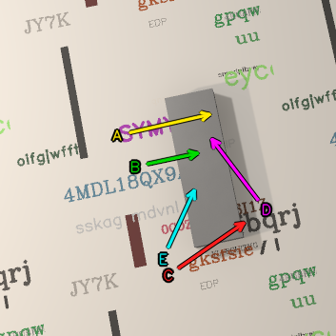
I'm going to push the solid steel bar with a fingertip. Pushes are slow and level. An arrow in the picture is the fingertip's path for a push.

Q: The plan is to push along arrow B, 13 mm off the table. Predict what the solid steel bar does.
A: It slides, and turns clockwise by about 20° (seen from above).
